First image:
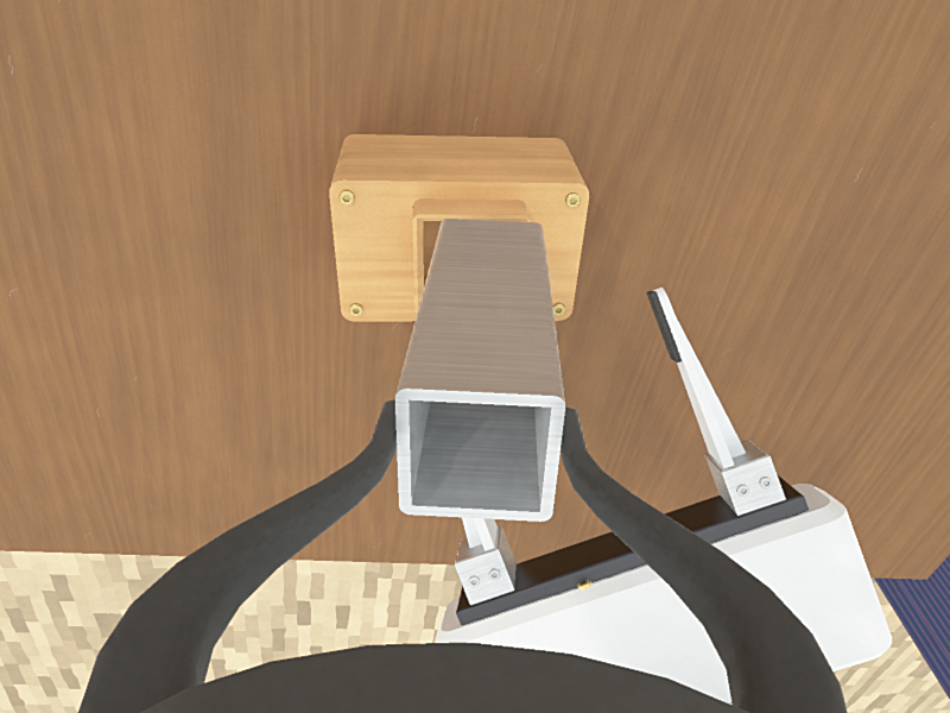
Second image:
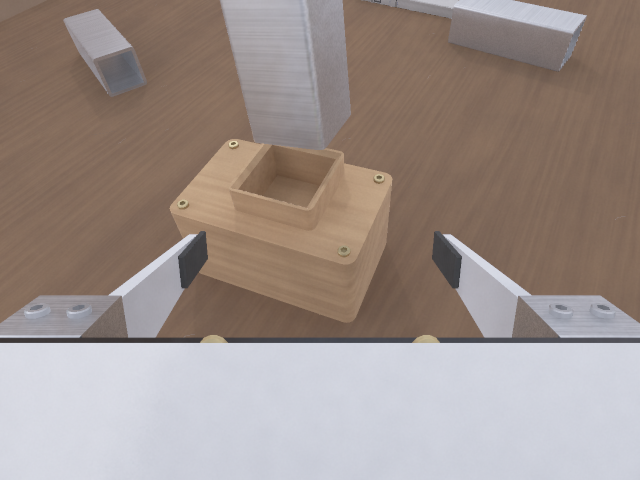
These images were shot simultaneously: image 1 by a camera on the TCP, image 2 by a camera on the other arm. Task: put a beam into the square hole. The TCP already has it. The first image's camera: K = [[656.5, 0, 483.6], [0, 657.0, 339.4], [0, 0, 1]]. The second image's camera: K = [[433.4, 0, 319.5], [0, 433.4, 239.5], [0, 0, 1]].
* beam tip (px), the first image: [490, 268]
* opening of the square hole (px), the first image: [470, 266]
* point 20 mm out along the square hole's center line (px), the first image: [474, 299]
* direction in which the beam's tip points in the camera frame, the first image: [0.03, -0.50, 0.87]
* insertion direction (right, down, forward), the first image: [-0.07, -0.59, 0.81]
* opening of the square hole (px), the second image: [287, 170]
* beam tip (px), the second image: [303, 127]
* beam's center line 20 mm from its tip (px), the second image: [295, 76]
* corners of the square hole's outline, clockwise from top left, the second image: [271, 141], [335, 155], [306, 204], [237, 185]
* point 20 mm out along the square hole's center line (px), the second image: [281, 129]
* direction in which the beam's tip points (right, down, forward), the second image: [0.12, 0.74, 0.66]
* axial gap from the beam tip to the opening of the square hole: 16.3 mm
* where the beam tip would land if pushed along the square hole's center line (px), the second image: [306, 159]
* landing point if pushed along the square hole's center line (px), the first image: [486, 242]

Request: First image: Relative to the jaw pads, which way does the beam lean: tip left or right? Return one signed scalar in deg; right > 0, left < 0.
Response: 0.8

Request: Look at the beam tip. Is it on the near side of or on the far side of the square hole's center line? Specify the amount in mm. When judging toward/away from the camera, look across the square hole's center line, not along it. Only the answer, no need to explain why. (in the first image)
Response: 8.0 mm to the near side

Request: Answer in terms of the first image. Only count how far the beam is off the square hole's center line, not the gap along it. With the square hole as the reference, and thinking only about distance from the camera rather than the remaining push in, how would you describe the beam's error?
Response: Closer to the camera than the target

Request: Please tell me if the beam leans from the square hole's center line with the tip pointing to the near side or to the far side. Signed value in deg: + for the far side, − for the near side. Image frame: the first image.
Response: 6.8

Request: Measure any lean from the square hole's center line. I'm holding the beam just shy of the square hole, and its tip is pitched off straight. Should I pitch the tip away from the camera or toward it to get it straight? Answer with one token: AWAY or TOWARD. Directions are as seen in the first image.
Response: TOWARD

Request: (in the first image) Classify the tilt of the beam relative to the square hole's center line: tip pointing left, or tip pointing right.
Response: right

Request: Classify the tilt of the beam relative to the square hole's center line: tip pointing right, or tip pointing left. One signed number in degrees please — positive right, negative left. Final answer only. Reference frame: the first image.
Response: 5.3
